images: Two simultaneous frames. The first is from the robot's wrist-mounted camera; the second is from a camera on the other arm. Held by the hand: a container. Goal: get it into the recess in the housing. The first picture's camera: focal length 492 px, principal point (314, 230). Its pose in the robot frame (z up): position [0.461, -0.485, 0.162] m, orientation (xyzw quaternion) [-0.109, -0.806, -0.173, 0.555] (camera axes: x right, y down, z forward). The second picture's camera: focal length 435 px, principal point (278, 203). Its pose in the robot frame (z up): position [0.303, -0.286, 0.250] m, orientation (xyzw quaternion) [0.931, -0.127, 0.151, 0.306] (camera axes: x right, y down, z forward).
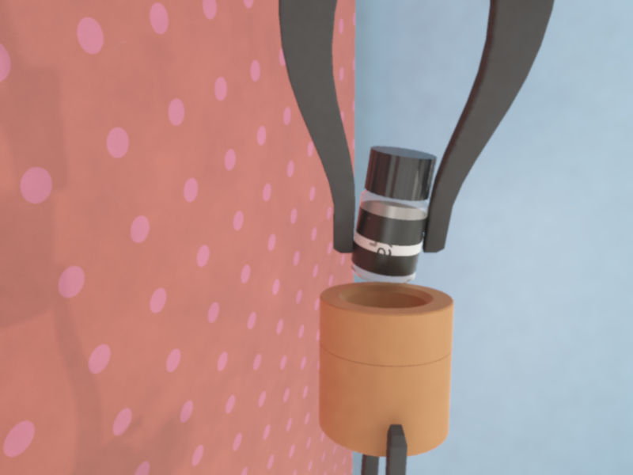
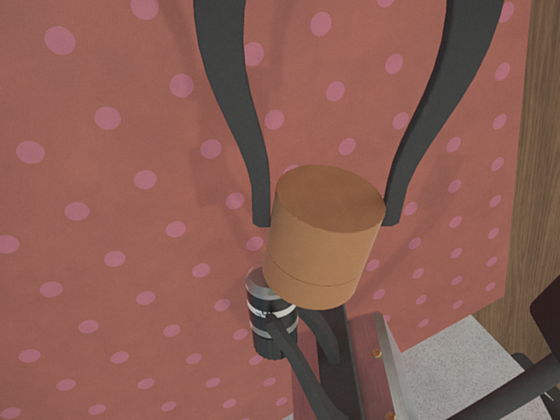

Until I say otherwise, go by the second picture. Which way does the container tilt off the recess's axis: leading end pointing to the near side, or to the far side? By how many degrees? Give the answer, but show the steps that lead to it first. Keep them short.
Leading end at (270, 273)
20 mm back along its center line: (273, 310)
If it were straight, that would be at (264, 306)
The difference has a component of 3.0 px to the near side
At about 1.94 px/mm, that's 3.0 / 1.94 = 1.5 mm
Its back end leans asin(1.5 / 20) = 4° that way, so its leading end points to the far side
=> 4° to the far side
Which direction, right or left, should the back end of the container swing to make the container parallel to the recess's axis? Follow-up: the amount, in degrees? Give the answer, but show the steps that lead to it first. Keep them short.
Leading end at (270, 273)
20 mm back along its center line: (273, 310)
If it were straight, that would be at (264, 306)
The difference has a component of 10.2 px right
At about 2.41 px/mm, that's 10.2 / 2.41 = 4.2 mm
Its back end leans asin(4.2 / 20) = 12° that way, so its leading end points left
=> 12° left
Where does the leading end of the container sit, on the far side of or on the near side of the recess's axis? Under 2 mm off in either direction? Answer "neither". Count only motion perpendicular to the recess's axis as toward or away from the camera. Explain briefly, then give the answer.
The second picture: leading end at (270, 273), recess at (309, 271)
The first picture: leading end at (381, 275), recess at (385, 295)
Let g be the gap along the axis, d the offset away from the second picture's camera, and s the offset to the right in the second picture
s ≈ -14.5 mm
In the second picture it looks 5.2 mm out along the axis: 0.7 g - 0.71 d - 0.04 s = 5.2
In the first picture it looks -1.5 mm across the axis (right is positive): -0.94 d + 0.35 s = -1.5
Solving: g = 2.7 mm, d = -3.8 mm
=> near side
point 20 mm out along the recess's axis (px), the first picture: (387, 225)
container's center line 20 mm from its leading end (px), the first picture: (392, 214)
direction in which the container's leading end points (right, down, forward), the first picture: [-0.13, 0.94, 0.30]
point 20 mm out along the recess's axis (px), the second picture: (300, 303)
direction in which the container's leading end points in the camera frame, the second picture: [-0.04, -0.85, -0.52]
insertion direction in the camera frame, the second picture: [0.15, -0.78, -0.61]
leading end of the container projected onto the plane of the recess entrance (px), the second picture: (271, 268)
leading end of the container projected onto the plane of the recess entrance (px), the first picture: (381, 284)
